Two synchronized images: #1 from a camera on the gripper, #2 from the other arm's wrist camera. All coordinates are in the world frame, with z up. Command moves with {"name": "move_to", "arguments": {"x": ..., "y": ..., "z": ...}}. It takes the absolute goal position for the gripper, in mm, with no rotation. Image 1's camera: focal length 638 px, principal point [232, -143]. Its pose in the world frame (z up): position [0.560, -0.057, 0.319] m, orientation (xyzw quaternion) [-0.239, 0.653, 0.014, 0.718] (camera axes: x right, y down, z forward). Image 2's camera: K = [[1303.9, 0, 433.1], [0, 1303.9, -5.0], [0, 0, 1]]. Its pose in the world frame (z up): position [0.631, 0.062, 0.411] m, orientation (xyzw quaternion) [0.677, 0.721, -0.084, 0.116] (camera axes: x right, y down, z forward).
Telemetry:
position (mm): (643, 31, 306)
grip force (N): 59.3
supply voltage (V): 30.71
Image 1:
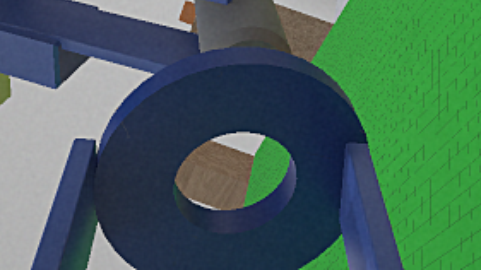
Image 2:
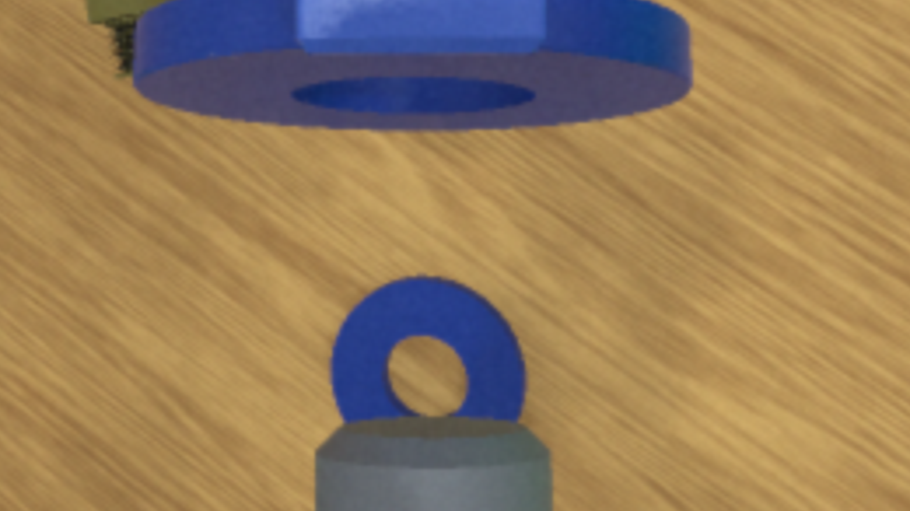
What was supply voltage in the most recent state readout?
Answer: 30.71 V
